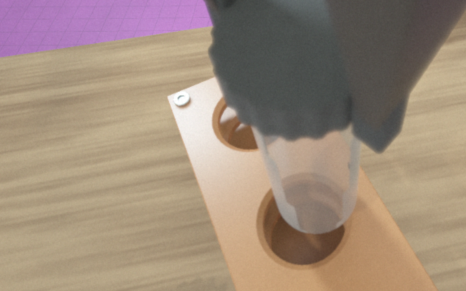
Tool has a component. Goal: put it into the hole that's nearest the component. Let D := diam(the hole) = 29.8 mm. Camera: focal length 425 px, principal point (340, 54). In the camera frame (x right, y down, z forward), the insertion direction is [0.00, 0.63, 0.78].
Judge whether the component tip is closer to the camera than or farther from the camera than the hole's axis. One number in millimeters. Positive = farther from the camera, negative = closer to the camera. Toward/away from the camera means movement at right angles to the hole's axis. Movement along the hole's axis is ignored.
4
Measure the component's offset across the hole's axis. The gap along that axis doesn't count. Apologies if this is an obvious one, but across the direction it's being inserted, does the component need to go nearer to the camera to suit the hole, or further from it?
nearer
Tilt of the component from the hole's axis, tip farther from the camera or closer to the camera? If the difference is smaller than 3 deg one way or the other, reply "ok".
ok
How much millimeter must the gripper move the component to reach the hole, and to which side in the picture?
6 mm to the left
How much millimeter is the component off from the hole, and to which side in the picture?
6 mm to the right
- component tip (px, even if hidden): (316, 192)
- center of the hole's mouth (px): (304, 217)
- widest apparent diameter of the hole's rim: 88 px
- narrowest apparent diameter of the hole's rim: 83 px
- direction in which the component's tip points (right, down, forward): [0.00, 0.63, 0.78]
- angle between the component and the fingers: 0 deg
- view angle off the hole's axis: 18 deg
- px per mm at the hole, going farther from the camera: 2.9
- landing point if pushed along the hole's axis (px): (318, 204)
